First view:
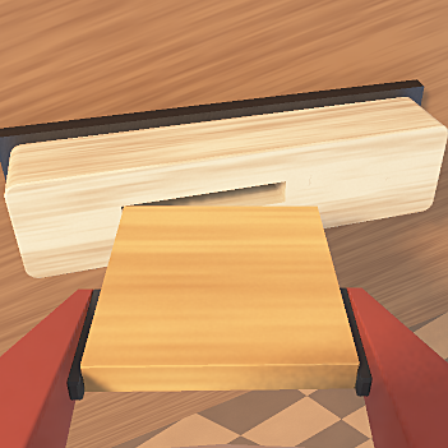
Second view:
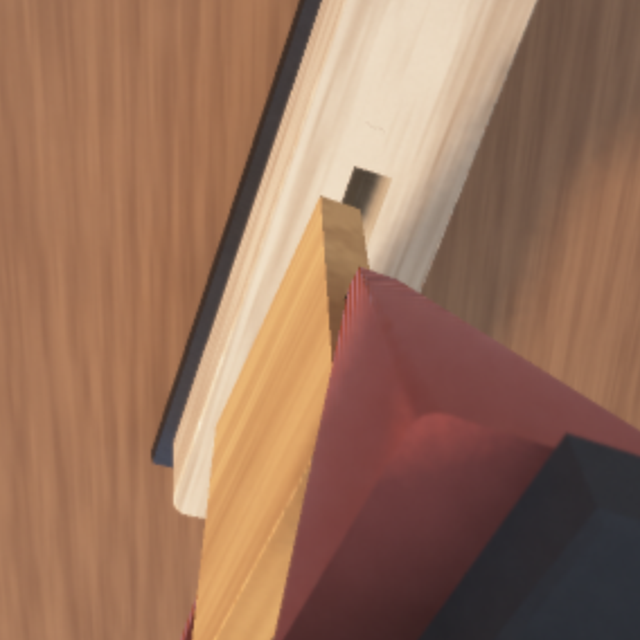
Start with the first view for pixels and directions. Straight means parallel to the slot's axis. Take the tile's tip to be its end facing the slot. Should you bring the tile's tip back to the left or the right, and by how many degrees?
The left, 12°
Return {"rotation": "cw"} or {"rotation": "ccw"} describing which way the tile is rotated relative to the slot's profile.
{"rotation": "cw"}
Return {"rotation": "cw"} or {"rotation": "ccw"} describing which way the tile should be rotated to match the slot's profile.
{"rotation": "ccw"}
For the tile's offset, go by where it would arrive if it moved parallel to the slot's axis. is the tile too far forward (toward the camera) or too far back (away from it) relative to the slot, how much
too far forward, 10.7 mm
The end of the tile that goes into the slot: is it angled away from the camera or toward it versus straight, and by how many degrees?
Away from the camera, 6°
